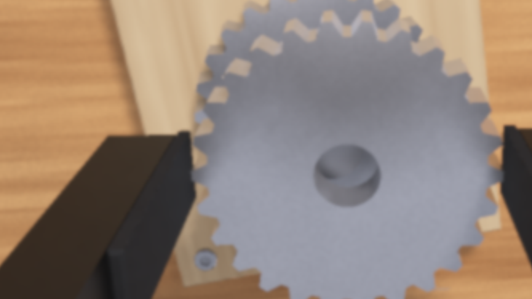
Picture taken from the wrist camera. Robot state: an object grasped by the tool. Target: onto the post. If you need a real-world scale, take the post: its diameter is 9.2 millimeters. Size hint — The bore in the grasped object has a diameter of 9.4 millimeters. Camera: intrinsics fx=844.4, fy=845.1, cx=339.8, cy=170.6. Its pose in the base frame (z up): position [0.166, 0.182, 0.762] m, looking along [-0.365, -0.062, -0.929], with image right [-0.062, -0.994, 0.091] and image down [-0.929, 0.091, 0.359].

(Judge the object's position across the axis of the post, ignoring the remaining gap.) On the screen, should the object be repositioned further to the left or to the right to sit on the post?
It should be repositioned further to the left.
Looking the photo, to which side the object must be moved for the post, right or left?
Left
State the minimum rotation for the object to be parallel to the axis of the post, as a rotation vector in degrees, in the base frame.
[6, 0, 0]
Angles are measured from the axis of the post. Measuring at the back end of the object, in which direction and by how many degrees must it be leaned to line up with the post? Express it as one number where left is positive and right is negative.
-6°
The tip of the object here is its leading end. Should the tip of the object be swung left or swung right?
It should be swung left.
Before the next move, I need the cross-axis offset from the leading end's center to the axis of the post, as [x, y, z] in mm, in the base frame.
[0.4, 2.0, 0.0]
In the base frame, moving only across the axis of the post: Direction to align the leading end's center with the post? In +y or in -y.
+y
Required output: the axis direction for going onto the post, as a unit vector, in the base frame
[0.00, 0.00, -1.00]
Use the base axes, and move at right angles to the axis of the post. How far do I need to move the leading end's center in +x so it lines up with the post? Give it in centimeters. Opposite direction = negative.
0.04
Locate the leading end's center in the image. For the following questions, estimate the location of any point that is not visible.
(347, 157)
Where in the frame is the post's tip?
(332, 150)
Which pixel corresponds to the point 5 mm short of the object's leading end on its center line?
(347, 169)
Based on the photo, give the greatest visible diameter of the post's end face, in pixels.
61 px
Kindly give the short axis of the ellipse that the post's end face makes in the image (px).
57 px
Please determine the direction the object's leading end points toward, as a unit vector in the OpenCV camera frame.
[0.01, -0.36, 0.93]
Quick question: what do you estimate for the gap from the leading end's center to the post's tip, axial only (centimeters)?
0.24 cm
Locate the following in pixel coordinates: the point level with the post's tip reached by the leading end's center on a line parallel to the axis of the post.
(345, 151)
